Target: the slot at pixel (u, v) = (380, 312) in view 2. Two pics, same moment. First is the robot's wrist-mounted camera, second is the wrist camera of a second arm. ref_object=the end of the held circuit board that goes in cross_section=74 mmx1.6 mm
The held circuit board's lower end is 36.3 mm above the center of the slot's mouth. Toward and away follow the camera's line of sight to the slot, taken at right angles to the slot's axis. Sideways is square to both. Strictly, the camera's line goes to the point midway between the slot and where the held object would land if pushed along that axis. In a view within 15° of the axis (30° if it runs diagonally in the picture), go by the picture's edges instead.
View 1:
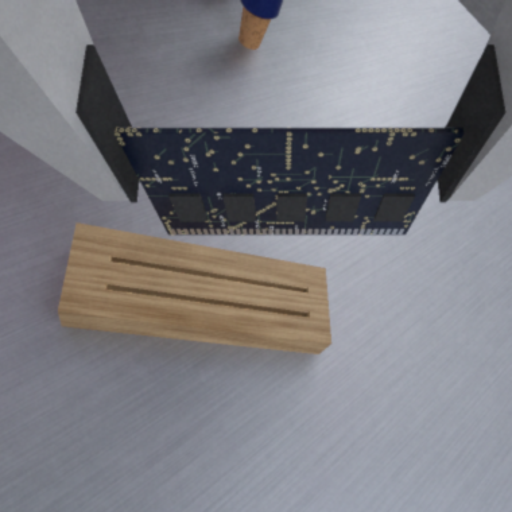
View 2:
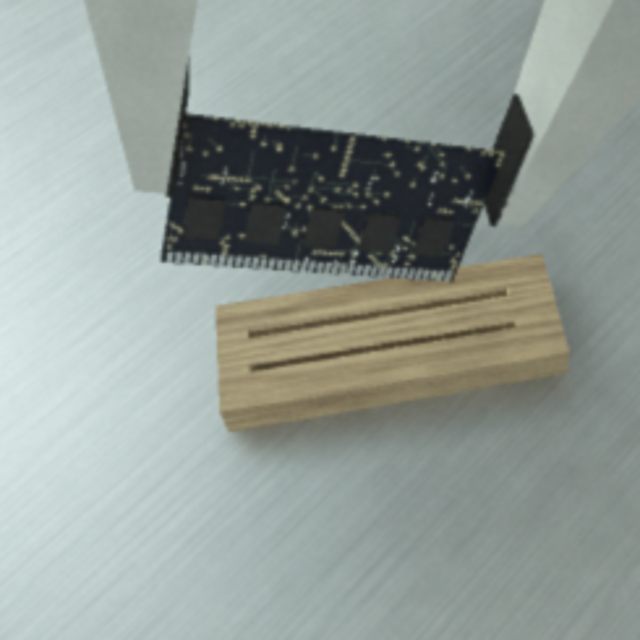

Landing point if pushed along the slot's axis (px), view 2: (332, 344)
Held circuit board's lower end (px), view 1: (287, 232)
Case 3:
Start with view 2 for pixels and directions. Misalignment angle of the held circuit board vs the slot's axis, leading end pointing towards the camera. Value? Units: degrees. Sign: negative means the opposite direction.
8
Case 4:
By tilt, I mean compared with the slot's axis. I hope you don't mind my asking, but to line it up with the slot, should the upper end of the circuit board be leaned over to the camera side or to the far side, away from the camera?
Camera side
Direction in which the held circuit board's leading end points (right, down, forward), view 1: [0.00, 0.26, 0.96]
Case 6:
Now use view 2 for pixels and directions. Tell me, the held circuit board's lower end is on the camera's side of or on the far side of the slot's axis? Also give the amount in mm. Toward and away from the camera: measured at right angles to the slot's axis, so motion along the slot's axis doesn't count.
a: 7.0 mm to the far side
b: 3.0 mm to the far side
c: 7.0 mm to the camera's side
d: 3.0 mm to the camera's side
c
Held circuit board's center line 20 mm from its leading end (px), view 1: (287, 195)
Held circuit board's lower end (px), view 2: (313, 271)
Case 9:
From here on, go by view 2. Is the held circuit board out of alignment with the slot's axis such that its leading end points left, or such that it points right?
Left
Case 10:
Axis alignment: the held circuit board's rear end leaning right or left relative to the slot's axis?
Right
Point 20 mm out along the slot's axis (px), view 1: (227, 273)
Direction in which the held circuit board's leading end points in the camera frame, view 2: [-0.32, 0.72, 0.61]
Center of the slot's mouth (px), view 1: (215, 301)
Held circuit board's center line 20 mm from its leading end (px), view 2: (330, 213)
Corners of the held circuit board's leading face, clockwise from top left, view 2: (166, 258), (445, 277), (447, 282), (166, 263)
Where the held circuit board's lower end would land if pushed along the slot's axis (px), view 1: (254, 288)
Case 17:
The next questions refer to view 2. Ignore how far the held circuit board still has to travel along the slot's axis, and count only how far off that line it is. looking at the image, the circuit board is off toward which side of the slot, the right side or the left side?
the left side
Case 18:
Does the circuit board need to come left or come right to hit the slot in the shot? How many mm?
Right, 15.2 mm
